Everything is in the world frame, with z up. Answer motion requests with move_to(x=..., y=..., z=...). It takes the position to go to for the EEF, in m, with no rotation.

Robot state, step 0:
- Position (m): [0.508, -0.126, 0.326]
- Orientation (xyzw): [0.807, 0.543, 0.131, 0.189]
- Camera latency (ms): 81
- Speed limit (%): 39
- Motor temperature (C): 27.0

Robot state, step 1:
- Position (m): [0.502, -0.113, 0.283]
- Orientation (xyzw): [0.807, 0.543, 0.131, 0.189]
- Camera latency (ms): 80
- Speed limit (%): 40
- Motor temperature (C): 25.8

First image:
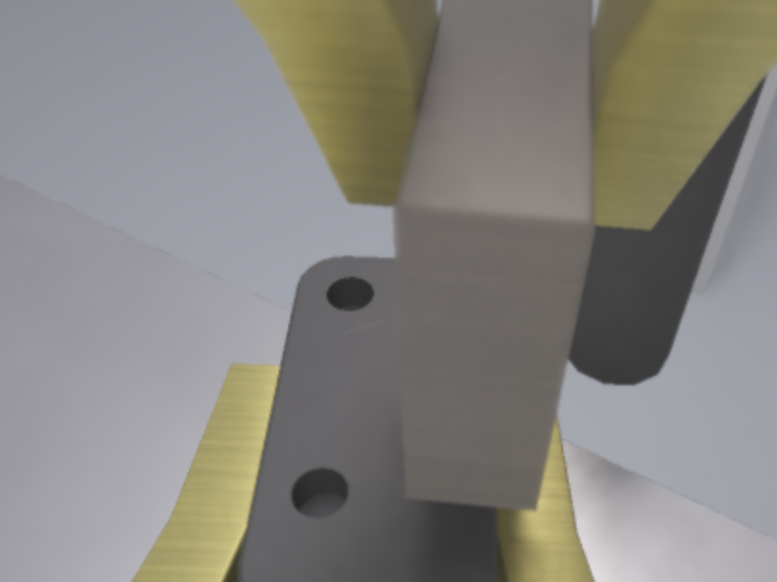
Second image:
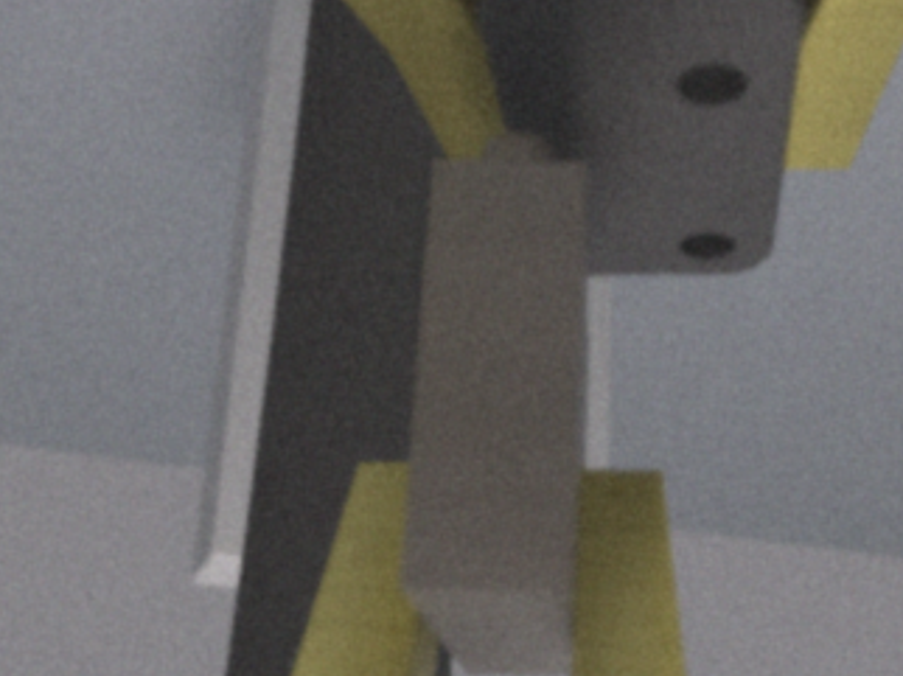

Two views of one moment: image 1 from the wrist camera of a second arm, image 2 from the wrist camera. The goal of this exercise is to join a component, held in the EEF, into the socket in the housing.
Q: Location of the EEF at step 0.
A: [0.508, -0.126, 0.326]
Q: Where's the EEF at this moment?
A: [0.502, -0.113, 0.283]
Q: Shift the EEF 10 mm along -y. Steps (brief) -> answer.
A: Now at [0.502, -0.113, 0.283]
Move by [0.000, -0.010, 0.000]
x: 0.502 + 0.000 = 0.502
y: -0.113 - 0.010 = -0.123
z: 0.283 + 0.000 = 0.283
Answer: move_to(x=0.502, y=-0.123, z=0.283)
